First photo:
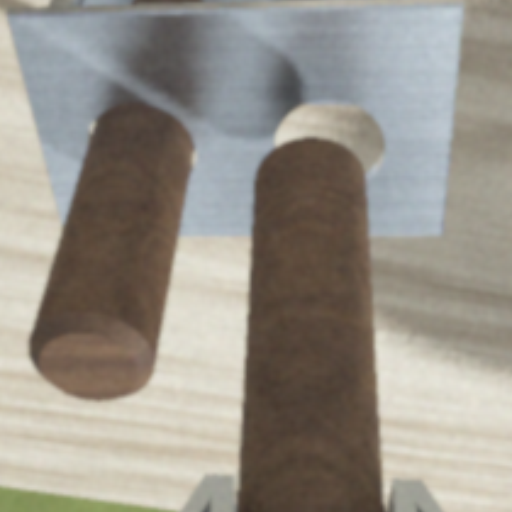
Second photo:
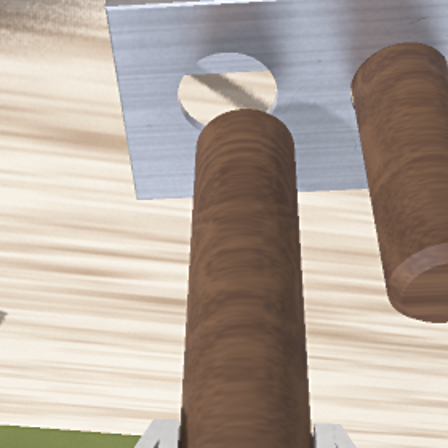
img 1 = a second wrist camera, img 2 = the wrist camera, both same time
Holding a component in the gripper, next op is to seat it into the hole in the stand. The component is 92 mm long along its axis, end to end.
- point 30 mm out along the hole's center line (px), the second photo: (231, 211)
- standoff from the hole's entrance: 10.6 mm
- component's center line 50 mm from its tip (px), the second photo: (245, 364)
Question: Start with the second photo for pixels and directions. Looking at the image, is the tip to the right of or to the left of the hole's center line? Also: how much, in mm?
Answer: right, 2.8 mm
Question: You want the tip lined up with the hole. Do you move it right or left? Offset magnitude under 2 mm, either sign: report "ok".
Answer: left
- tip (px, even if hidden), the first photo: (310, 175)
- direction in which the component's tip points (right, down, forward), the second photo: [0.03, -0.78, 0.63]
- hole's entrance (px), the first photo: (329, 148)
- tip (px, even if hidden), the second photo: (245, 144)
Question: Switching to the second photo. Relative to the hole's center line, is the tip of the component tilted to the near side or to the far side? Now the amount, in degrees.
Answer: far side, 2 deg
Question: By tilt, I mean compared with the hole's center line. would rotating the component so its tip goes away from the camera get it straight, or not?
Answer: no
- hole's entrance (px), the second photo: (227, 96)
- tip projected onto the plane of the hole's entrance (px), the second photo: (243, 107)
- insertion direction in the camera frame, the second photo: [-0.01, -0.80, 0.60]
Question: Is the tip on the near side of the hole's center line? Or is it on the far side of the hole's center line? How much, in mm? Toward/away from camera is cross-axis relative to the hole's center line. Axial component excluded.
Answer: far side, 2.4 mm
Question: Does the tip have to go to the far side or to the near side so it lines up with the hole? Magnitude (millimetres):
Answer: near side, 2.4 mm
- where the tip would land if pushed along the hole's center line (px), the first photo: (312, 136)
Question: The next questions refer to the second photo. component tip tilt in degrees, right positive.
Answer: 2
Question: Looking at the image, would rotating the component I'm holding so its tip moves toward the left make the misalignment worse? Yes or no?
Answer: No
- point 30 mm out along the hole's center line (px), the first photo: (325, 270)
